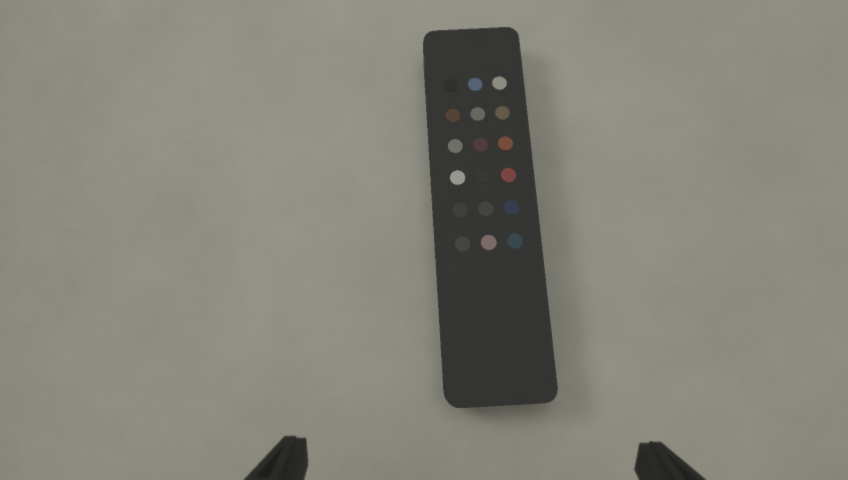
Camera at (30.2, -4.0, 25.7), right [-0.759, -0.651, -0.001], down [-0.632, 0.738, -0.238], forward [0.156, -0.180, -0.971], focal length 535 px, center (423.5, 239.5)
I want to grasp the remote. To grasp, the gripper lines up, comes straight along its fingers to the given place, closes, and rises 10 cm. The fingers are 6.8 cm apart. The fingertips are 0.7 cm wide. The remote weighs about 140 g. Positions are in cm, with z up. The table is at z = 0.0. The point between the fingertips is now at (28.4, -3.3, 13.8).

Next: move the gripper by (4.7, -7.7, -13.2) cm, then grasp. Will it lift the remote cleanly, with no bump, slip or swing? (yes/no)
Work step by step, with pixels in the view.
Open fingertips: (405, 215) and (544, 217)
Their height above the table: 0.7 cm
Way in: clear.
The fingers overlap it by 1.8 cm from their tips.
Width at the pads: 4.8 cm
Once gripped, the pads press on it head-on.
Weight: about 140 g
Center of mass: (482, 206)
The pads can hold that.
Answer: yes
